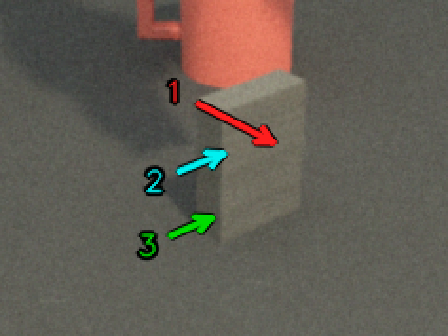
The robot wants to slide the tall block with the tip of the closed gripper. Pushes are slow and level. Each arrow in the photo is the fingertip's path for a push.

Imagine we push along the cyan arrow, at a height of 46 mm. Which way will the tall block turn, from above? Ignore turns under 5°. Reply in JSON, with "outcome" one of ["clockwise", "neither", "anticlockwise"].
{"outcome": "neither"}
